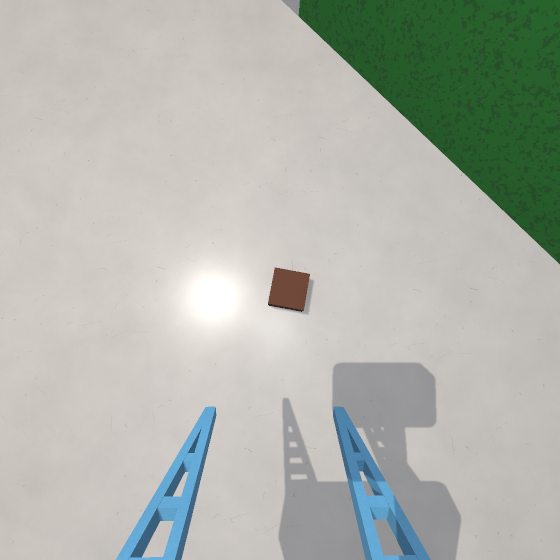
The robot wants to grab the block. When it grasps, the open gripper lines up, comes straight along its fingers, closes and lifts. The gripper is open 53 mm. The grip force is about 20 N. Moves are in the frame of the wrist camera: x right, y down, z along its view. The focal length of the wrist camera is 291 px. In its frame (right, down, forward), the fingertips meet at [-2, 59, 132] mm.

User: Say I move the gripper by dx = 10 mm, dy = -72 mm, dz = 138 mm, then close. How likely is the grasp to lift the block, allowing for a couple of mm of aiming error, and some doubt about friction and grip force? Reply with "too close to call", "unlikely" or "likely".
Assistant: unlikely
